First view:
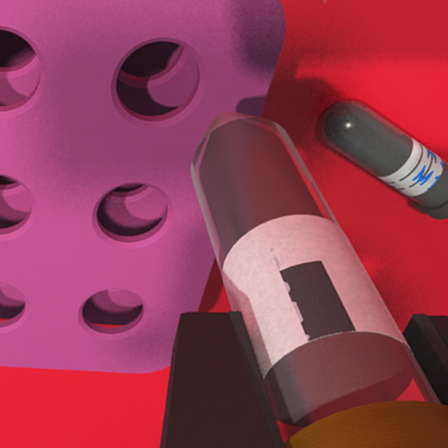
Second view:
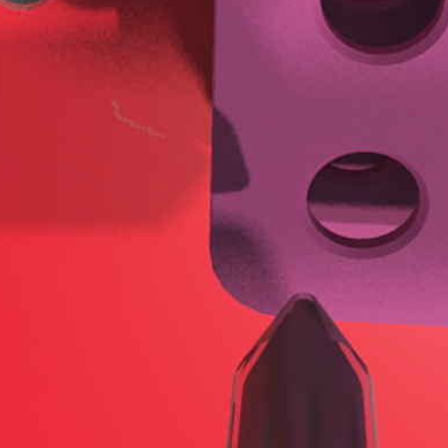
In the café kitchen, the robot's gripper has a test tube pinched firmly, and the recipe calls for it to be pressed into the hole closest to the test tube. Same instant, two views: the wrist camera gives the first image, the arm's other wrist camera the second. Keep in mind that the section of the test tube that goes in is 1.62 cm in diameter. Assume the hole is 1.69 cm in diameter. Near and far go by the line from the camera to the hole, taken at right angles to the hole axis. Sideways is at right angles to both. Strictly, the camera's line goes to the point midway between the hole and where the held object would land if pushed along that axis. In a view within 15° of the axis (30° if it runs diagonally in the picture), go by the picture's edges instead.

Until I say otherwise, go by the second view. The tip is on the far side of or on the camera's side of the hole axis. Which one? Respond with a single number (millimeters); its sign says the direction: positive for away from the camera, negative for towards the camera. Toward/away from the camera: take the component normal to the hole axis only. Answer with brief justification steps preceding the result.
The second view: tip at (303, 305), hole at (363, 205)
The first view: tip at (223, 121), hole at (158, 85)
Let g be the gap along the axis, d the offset away from the second view's camera, and s the offset to the right in the second view
s ≈ -9.0 mm
In the second view it looks 11.7 mm out along the axis: 0.56 g + 0.83 d + 0.05 s = 11.7
In the first view it looks 9.5 mm out along the axis: 0.43 g - 0.85 d - 0.29 s = 9.5
Solving: g = 19.3 mm, d = 1.6 mm
Answer: +1.6

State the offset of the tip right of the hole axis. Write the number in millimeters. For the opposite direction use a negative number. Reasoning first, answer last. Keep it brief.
Tip at (303, 305), hole at (363, 205)
Gap along the axis ≈ 19.3 mm
Pushed straight in, it lands at (303, 218)
Its miss has a component of 61.2 px left
Scale that way ≈ 6.79 px/mm
Offset = 61.2 / 6.79 = 9.0 mm
Answer: -9.0

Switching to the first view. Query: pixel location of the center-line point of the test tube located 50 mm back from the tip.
(306, 317)

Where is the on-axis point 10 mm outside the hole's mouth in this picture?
(164, 108)

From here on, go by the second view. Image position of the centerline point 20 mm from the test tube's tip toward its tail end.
(302, 428)

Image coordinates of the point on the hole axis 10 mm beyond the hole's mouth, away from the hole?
(368, 247)

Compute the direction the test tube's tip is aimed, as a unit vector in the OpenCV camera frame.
[0.03, -0.37, 0.93]

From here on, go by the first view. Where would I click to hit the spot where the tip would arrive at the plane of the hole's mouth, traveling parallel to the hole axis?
(204, 75)
